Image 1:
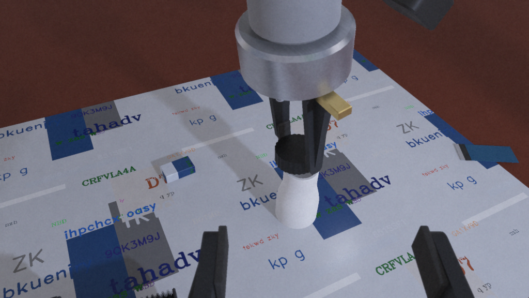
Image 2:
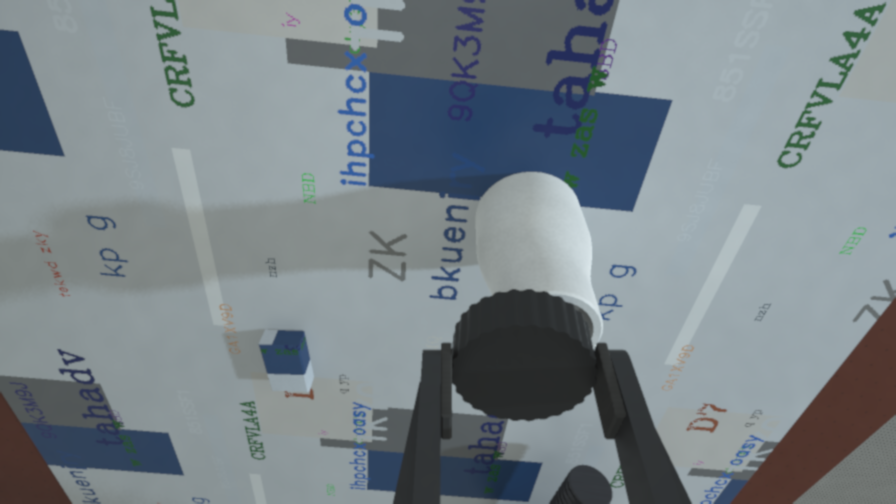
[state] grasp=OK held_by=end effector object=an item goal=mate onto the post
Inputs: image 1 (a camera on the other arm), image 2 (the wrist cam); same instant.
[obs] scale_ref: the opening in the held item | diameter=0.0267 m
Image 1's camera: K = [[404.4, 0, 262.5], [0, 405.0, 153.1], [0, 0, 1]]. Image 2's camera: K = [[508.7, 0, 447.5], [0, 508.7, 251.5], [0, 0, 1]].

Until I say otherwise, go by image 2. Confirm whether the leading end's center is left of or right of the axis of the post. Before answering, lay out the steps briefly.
Leading end at [520, 340], post at [549, 333]
Gap along the axis ≈ 2.5 mm
Pushed straight on, it lands at [519, 332]
Its miss has a component of 28.7 px left
Scale that way ≈ 4.16 px/mm
Offset = 28.7 / 4.16 = 6.9 mm
So: left
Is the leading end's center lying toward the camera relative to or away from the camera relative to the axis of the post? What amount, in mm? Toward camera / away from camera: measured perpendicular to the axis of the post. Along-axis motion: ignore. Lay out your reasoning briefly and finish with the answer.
Image 2: leading end at [520, 340], post at [549, 333]
Image 1: leading end at [296, 159], post at [301, 167]
Let g be the gap along the axis, d the offset away from image 2's camera, and s the offset to the right in image 2
s ≈ -6.9 mm
In image 2 it looks 0.5 mm out along the axis: 0.71 g + 0.7 d + 0.03 s = 0.5
In image 1 it looks 5.6 mm out along the axis: 0.7 g - 0.57 d - 0.43 s = 5.6
Solving: g = 2.5 mm, d = -1.5 mm
So: toward, 1.5 mm
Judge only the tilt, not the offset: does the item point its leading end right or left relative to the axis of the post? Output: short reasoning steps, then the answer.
Leading end at [520, 340]
10 mm back along its center line: [522, 373]
If it were straight, that would be at [524, 372]
The difference has a component of 2.0 px left
At about 4.51 px/mm, that's 2.0 / 4.51 = 0.4 mm
Its back end leans asin(0.4 / 10) = 2° that way, so its leading end points right
So: right
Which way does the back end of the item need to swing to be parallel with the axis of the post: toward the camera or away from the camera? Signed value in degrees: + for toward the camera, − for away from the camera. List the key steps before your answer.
If it were straight, the item would be seen about 46° from end-on
It's seen about 46° from end-on
Its back end leans 46 - 46 = 0°
So: 0
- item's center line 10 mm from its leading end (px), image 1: [297, 149]
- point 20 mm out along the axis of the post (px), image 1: [304, 147]
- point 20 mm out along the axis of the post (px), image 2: [561, 401]
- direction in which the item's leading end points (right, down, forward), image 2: [0.07, -0.59, 0.80]
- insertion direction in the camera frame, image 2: [0.03, -0.58, 0.81]
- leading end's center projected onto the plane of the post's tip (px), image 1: [296, 161]
